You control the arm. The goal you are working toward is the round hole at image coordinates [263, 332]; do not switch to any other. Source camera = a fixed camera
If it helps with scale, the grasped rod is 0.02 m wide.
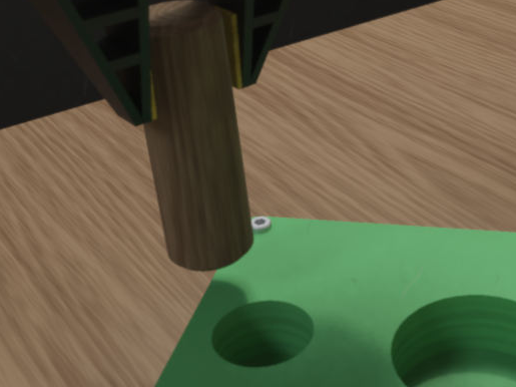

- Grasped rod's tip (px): (212,250)

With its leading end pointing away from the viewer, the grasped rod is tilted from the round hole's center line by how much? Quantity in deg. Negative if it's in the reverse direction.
-1
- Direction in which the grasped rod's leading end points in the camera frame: [0.06, 0.92, 0.40]
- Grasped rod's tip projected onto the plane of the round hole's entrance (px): (216,288)
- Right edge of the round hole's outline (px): (313,324)

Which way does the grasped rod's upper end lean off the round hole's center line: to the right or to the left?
Left

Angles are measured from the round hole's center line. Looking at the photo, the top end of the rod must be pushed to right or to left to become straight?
right
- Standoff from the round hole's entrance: 10.7 mm

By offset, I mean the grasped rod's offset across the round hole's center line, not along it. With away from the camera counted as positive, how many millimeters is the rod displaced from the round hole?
18.7 mm

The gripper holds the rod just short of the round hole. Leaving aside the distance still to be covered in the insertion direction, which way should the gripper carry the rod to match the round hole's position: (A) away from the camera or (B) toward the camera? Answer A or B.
B
